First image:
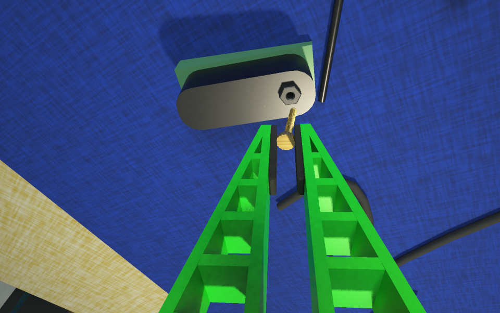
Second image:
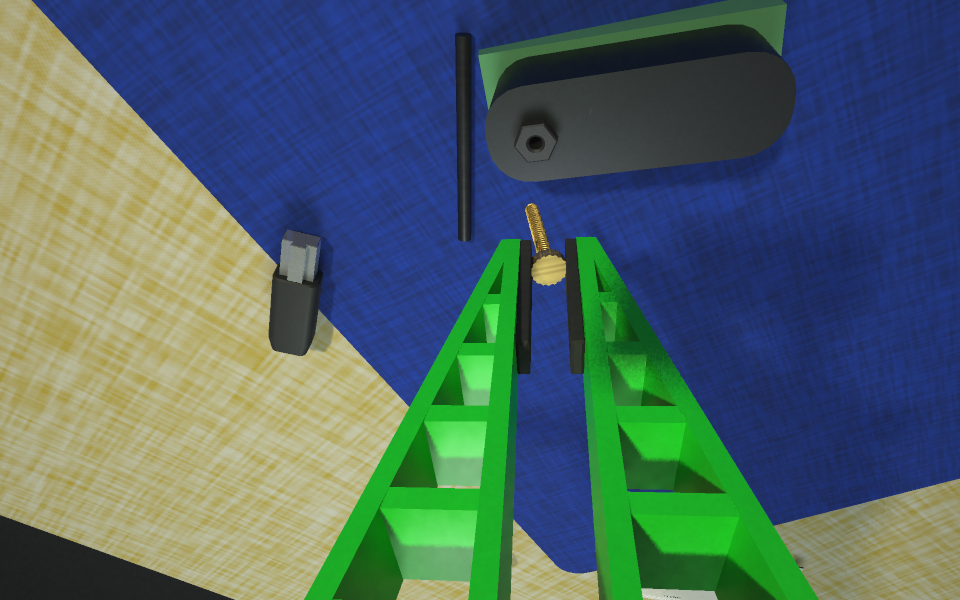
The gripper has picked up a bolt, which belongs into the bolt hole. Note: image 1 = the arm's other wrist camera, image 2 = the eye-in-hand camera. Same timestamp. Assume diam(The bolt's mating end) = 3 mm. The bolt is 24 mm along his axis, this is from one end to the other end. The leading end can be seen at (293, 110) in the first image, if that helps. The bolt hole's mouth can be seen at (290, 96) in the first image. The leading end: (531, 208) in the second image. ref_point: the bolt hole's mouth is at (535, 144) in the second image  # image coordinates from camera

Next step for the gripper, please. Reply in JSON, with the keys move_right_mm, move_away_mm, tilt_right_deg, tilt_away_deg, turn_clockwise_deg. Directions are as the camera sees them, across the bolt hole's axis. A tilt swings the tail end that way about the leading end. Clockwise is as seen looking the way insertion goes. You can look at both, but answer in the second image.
{"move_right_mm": -1.1, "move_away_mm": -4.9, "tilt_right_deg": -12, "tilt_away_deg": 1, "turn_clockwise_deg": 0}
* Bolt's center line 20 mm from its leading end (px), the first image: (287, 136)
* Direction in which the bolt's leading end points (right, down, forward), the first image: [0.23, -0.61, 0.76]
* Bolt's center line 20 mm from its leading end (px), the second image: (545, 258)
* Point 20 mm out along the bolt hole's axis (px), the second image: (530, 181)
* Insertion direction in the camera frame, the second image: [0.13, -0.62, 0.77]
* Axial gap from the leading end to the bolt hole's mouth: 0.0234 m
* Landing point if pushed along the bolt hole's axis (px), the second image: (537, 162)
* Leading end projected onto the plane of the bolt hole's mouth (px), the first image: (289, 86)
